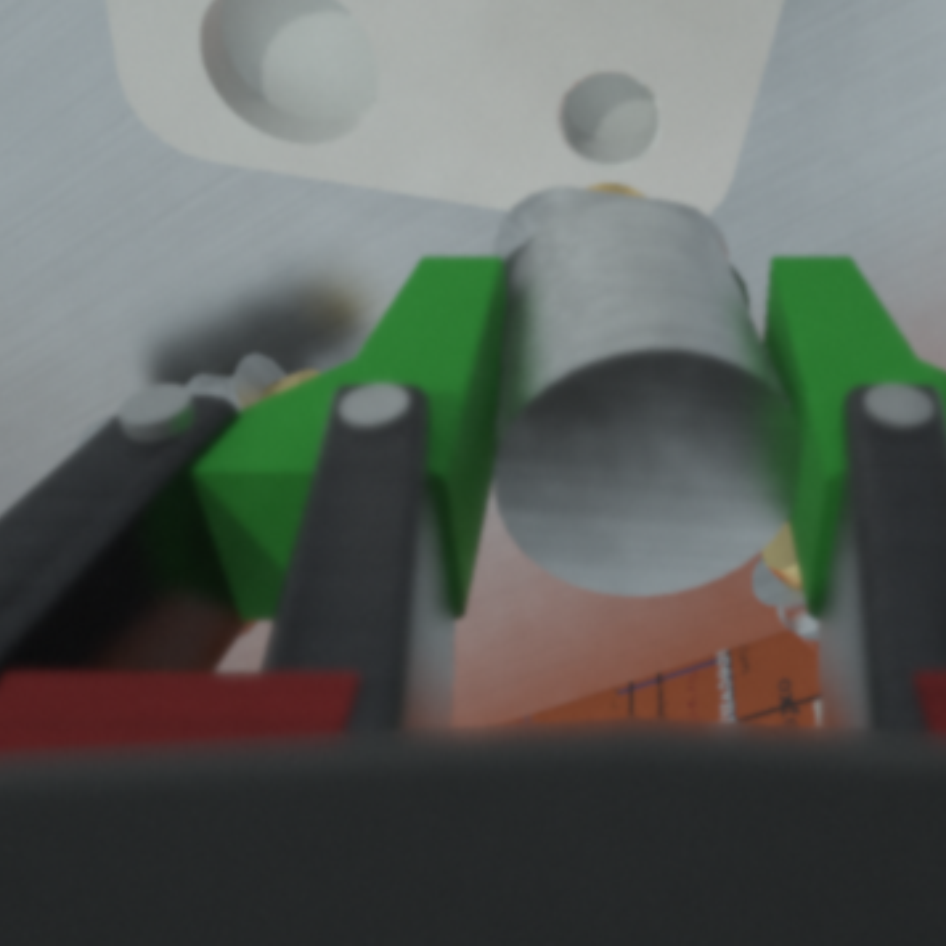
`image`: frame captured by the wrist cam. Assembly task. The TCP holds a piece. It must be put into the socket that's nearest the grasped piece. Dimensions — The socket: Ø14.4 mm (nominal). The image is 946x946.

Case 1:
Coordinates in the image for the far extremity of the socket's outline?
x=607, y=165

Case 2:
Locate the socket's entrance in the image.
x=610, y=121

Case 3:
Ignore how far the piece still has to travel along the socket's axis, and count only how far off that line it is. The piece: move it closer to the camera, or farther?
Closer

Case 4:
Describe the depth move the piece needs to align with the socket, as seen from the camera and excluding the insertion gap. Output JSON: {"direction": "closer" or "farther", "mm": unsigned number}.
{"direction": "closer", "mm": 2}

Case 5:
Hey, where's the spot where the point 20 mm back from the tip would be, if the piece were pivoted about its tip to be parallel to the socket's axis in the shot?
x=603, y=330

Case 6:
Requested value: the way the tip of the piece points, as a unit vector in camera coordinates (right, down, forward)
[-0.10, -0.50, 0.86]

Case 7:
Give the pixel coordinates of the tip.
x=608, y=231

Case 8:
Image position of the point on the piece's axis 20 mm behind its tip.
x=621, y=307

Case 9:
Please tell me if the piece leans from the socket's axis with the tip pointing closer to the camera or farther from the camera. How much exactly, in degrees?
8.5 degrees farther

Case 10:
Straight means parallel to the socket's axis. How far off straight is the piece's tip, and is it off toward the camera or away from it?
8.5°, away from the camera

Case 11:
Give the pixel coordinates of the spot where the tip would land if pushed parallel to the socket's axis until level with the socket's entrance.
x=612, y=135

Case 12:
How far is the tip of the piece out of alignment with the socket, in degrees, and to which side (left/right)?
5.0 degrees, left

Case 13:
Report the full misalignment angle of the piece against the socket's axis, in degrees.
9.8
